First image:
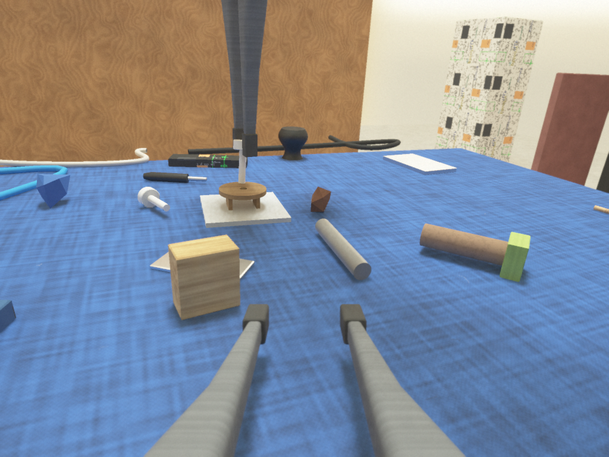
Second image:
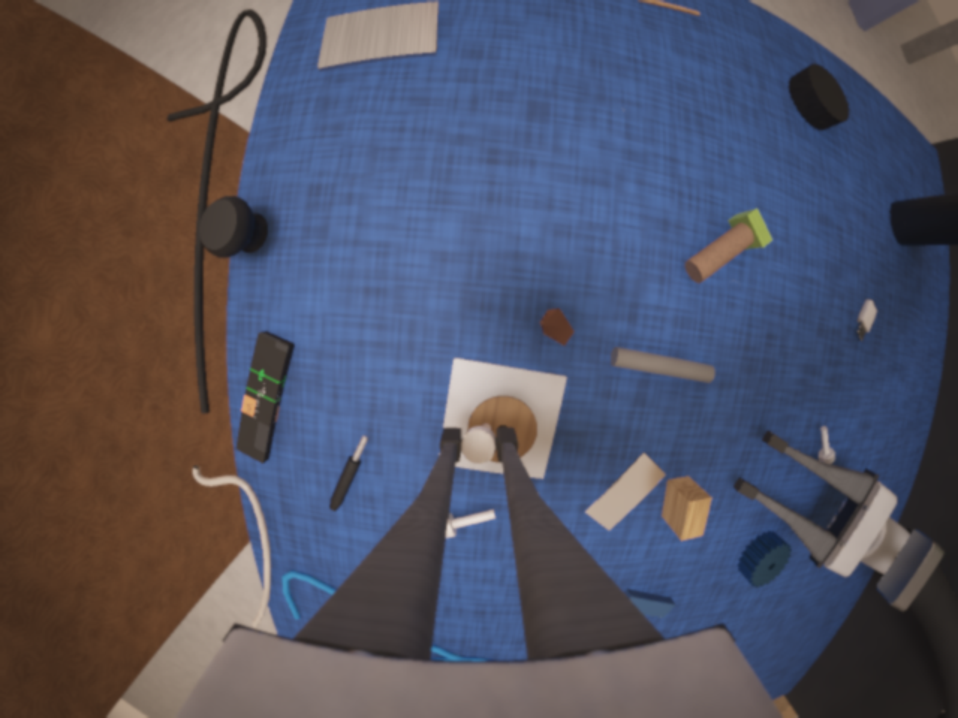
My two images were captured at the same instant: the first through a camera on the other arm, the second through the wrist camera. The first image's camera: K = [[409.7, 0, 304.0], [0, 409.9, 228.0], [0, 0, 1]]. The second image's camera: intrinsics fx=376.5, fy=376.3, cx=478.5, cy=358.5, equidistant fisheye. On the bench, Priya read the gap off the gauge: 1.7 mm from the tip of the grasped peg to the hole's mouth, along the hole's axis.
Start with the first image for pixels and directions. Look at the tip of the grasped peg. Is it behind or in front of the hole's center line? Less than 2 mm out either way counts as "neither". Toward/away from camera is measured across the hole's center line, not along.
behind

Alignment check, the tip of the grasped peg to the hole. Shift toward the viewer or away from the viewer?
toward

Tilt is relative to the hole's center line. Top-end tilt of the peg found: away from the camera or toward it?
The top end is tilted 8° away from the camera.

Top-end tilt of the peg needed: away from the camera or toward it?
The top end needs tilting 8° toward the camera.
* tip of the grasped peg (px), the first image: [241, 182]
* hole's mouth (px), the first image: [243, 188]
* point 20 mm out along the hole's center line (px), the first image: [243, 163]
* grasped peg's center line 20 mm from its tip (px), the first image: [242, 157]
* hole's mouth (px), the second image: [502, 430]
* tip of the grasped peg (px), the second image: [486, 428]
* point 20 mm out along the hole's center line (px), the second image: [505, 444]
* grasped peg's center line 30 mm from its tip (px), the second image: [478, 444]
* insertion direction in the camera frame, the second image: [0.00, -0.16, 0.99]
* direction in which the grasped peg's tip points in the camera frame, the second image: [0.12, -0.06, 0.99]
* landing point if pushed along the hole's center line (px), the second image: [486, 427]
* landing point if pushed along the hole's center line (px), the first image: [241, 185]
